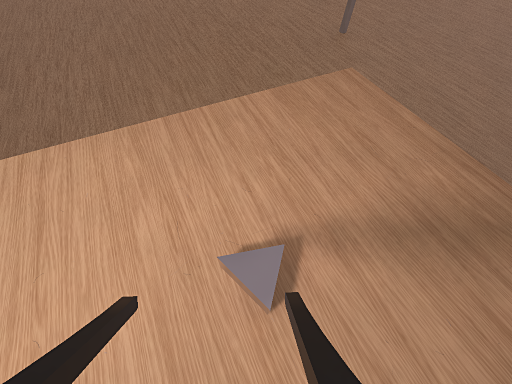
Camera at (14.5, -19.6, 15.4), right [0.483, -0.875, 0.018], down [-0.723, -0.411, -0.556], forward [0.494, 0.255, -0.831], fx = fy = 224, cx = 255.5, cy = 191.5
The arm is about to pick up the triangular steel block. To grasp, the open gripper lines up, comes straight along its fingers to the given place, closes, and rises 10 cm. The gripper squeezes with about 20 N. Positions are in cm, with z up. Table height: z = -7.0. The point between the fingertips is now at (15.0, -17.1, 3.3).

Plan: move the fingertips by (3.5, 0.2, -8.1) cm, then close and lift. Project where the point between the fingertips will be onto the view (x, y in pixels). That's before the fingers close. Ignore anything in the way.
(247, 274)

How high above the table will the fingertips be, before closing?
2.1 cm

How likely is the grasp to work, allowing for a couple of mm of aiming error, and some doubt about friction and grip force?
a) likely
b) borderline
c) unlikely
b
